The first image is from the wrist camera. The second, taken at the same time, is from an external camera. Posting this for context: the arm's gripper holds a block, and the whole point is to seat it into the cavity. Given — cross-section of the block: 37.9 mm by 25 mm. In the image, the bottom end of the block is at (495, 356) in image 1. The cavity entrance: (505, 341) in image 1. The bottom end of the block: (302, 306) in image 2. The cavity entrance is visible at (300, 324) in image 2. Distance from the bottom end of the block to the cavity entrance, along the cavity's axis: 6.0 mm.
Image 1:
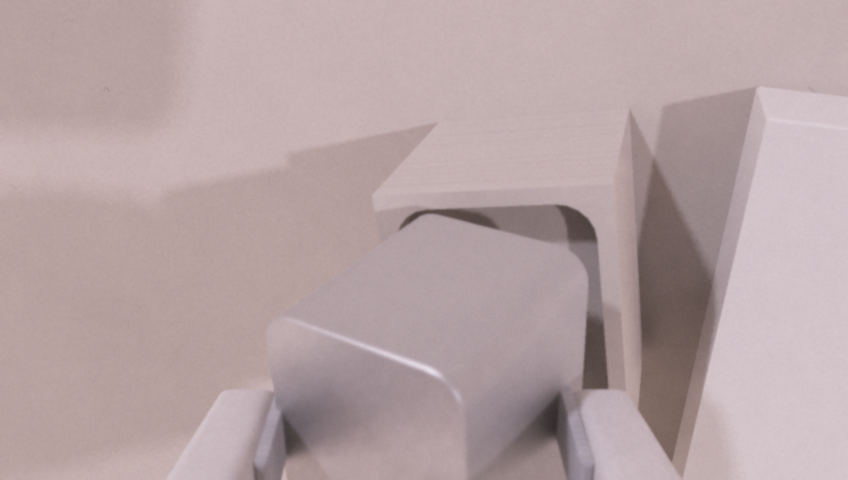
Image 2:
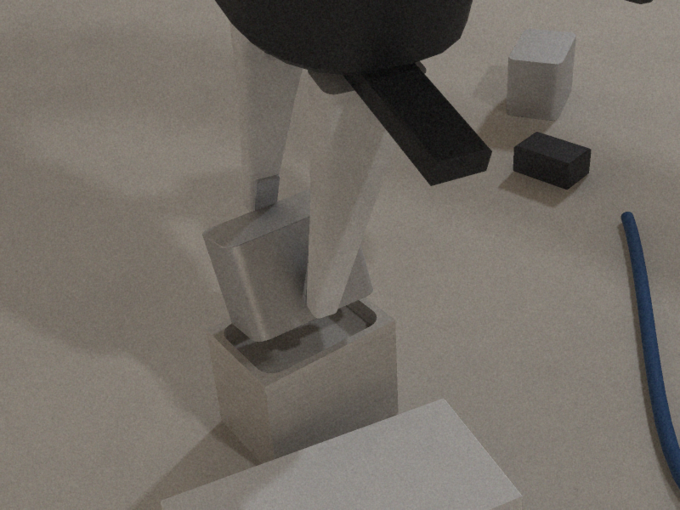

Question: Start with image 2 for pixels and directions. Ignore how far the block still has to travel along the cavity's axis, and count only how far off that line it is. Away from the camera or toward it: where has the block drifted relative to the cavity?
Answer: Away from it
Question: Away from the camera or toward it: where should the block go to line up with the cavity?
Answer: Toward it
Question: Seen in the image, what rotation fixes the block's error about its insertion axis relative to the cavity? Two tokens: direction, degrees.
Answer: anticlockwise 8
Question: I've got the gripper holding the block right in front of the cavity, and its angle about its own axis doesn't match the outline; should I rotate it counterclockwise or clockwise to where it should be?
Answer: Rotate it 8° counterclockwise.
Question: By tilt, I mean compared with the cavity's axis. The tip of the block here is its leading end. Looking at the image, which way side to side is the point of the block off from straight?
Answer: Right
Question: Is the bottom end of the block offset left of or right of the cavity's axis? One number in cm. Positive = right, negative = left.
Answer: 0.09
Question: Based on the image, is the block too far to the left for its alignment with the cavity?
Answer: No
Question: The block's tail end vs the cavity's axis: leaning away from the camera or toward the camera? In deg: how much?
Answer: 15° away
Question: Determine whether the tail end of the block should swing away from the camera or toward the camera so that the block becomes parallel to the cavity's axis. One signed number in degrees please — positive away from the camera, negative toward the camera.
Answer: -15
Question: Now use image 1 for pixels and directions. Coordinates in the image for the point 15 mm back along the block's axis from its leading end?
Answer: (433, 419)
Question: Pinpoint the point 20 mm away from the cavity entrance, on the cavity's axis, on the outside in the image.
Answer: (474, 425)
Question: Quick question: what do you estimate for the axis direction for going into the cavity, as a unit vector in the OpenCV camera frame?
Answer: [0.27, -0.40, 0.88]
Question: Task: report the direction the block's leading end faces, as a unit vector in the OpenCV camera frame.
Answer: [0.55, -0.41, 0.73]
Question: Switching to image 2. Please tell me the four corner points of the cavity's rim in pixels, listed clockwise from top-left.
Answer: (217, 330), (329, 277), (384, 319), (267, 378)
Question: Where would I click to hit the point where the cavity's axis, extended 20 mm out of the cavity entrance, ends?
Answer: (295, 268)
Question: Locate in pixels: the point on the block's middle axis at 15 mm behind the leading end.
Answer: (287, 259)
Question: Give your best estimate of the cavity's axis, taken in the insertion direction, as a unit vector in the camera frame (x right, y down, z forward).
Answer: [0.06, 0.82, 0.57]
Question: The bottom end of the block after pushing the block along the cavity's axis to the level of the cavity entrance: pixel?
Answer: (303, 322)
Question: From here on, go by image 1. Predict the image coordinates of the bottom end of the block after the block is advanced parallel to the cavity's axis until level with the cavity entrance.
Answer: (503, 334)
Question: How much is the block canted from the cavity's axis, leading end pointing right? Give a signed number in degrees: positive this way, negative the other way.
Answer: 16
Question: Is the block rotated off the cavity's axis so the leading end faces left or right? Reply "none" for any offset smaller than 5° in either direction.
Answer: Right
